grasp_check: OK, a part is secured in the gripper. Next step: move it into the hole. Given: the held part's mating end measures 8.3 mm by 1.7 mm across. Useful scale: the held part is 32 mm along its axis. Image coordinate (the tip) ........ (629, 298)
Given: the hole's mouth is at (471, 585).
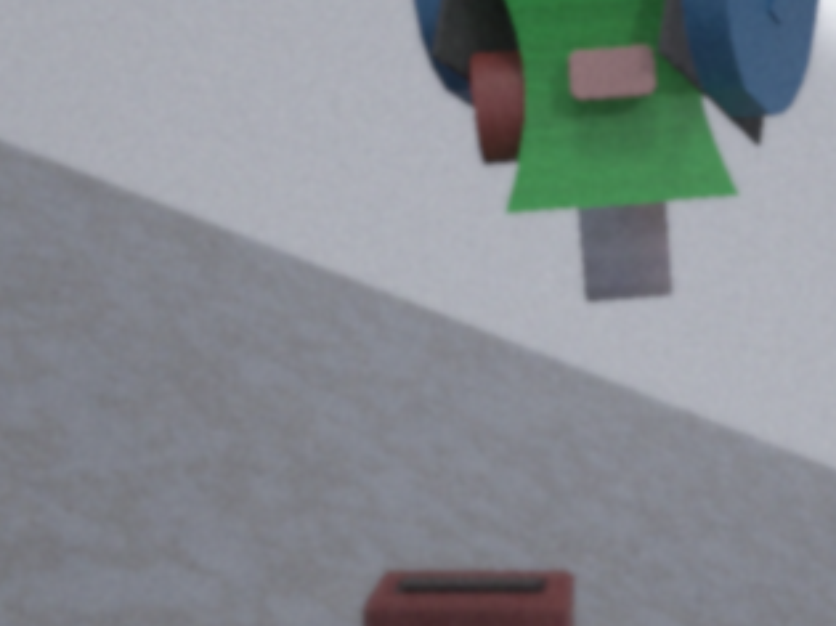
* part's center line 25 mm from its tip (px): (607, 26)
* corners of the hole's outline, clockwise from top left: (405, 579), (542, 579), (539, 592), (398, 592)
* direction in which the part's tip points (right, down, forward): [0.07, 0.98, 0.16]
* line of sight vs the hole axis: 69 degrees
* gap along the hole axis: 12 mm
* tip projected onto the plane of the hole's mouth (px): (630, 426)
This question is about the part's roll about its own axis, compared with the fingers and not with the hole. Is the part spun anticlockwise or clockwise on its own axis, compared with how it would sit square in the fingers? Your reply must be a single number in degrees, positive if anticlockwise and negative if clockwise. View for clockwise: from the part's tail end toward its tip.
27
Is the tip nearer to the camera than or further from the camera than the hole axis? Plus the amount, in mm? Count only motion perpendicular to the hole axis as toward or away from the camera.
further, 41 mm
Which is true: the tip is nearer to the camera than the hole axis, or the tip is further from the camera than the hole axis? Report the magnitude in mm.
further, 41 mm
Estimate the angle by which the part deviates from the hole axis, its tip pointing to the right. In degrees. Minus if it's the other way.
4
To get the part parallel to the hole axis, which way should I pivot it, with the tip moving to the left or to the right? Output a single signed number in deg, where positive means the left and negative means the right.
4
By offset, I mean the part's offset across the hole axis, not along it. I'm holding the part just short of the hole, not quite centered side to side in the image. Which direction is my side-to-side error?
Rightward.
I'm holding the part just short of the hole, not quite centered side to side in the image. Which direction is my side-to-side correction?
Leftward.
